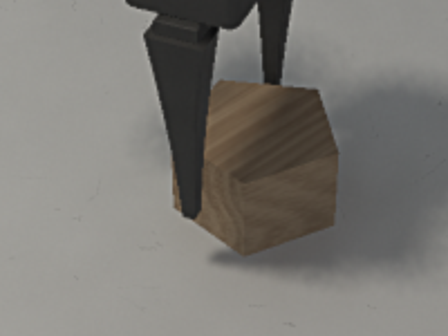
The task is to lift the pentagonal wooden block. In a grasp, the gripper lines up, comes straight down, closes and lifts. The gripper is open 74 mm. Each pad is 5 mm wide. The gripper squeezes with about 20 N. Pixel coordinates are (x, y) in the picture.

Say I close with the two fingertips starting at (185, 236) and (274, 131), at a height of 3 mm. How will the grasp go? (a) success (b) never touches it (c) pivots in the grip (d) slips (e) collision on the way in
a
